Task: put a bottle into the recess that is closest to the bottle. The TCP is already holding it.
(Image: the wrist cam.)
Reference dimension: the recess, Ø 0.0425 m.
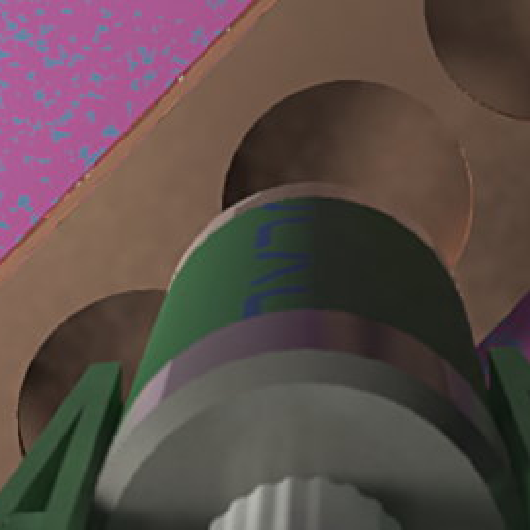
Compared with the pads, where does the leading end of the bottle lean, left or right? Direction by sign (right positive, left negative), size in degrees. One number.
1.9
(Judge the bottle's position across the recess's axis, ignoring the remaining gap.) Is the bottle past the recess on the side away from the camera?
Yes
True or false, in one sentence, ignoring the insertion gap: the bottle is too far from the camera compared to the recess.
True, it is too far from the camera.
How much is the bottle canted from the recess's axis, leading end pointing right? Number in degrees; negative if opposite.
3.5
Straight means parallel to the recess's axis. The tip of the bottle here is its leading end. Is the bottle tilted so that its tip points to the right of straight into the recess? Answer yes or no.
yes
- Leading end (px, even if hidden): (313, 328)
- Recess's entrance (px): (348, 205)
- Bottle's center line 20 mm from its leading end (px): (311, 404)
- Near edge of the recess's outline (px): (327, 82)
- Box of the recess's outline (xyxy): [222, 80, 471, 328]
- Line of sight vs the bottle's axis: 23.9°
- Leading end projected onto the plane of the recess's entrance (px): (302, 228)
